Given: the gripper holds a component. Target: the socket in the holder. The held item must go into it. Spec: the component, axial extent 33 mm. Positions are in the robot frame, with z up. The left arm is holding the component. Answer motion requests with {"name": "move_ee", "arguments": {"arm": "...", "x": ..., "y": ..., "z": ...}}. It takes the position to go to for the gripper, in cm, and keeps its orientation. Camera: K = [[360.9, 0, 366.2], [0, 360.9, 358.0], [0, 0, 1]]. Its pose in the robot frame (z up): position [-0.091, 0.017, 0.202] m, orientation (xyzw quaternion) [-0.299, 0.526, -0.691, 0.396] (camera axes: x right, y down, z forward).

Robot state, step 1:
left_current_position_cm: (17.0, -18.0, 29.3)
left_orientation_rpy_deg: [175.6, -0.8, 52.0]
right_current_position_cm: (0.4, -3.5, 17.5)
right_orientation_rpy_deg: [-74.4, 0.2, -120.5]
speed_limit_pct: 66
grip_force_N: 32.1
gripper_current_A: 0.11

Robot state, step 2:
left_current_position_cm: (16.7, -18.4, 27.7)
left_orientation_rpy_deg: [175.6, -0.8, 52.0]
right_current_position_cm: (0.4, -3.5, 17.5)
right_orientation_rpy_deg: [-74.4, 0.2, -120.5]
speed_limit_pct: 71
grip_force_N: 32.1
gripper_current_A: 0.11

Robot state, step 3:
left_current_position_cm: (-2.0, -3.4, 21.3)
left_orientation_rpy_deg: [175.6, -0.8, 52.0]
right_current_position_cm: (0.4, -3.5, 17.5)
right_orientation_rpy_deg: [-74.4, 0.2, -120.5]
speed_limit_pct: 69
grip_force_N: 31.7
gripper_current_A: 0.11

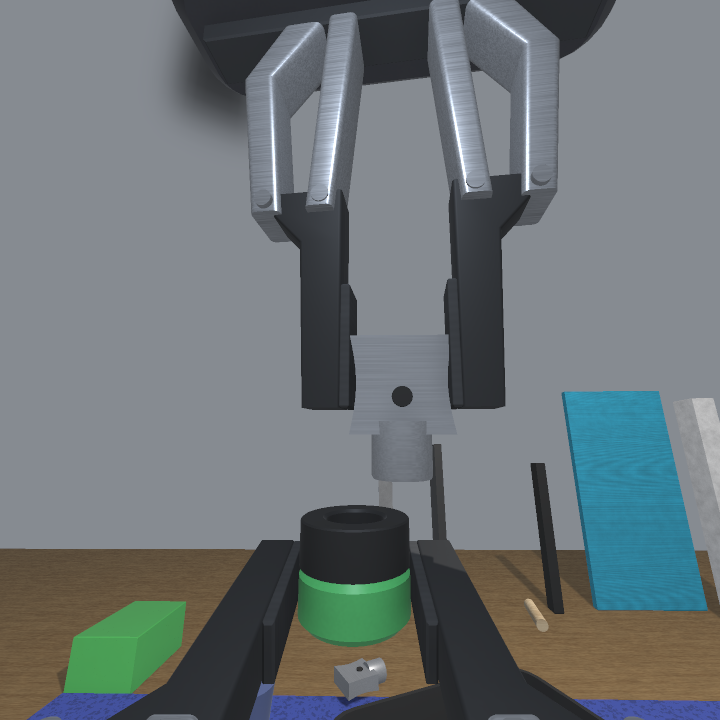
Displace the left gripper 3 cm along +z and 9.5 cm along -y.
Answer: {"name": "move_ee", "arguments": {"arm": "left", "x": -2.0, "y": -12.9, "z": 24.3}}
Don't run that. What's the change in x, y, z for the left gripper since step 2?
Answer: (-18.7, 15.0, -6.4)
